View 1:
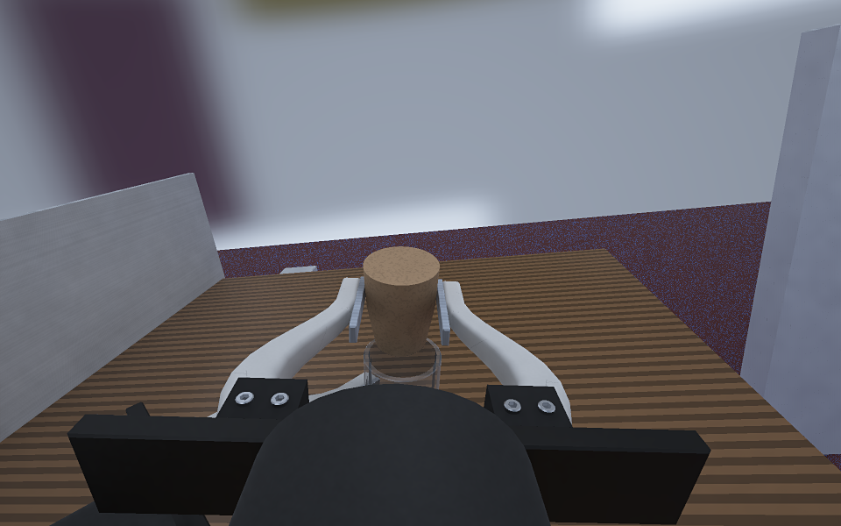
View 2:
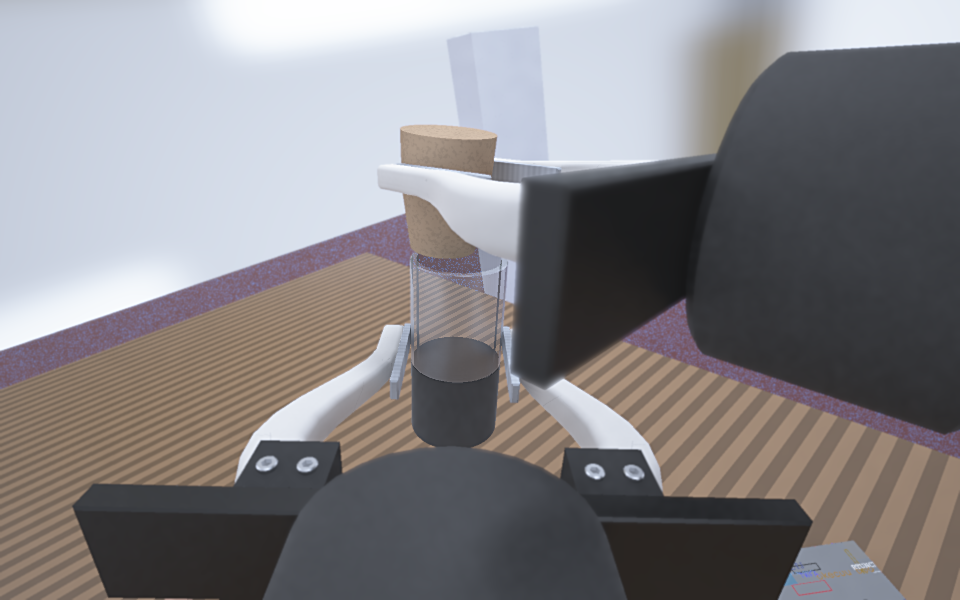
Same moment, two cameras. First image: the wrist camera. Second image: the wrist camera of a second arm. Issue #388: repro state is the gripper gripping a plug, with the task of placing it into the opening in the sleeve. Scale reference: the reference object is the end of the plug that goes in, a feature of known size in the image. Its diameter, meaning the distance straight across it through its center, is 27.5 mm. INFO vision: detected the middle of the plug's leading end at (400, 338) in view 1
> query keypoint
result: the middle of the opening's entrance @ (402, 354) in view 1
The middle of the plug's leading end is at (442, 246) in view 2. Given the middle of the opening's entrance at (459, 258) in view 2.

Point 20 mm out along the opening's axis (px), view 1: (403, 313)
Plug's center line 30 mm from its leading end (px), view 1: (401, 278)
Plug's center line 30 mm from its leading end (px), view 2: (447, 153)
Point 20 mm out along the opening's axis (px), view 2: (461, 197)
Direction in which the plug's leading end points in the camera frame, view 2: [-0.08, 0.89, 0.45]
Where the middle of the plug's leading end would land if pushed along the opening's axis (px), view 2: (442, 253)
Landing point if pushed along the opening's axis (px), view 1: (400, 343)
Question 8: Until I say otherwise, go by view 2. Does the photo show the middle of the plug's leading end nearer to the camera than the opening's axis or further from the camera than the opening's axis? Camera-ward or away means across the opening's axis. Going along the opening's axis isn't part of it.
Further
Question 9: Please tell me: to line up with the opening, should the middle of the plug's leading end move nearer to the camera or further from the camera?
Nearer
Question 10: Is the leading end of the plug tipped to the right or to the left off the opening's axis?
Left
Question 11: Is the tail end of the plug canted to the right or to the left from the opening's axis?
Right
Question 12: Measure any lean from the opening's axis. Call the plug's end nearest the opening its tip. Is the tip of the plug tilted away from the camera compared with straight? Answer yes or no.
yes
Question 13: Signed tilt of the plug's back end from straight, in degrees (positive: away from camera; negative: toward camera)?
-3°
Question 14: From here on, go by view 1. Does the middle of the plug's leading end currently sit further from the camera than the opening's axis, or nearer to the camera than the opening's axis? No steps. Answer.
Further
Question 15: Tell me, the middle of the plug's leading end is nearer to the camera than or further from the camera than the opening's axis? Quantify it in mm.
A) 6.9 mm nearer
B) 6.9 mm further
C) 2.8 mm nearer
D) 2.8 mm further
B
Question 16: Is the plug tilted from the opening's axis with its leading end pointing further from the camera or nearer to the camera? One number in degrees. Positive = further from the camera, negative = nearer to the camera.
3
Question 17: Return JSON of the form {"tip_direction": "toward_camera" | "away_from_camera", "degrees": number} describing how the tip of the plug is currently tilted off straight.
{"tip_direction": "away_from_camera", "degrees": 3}
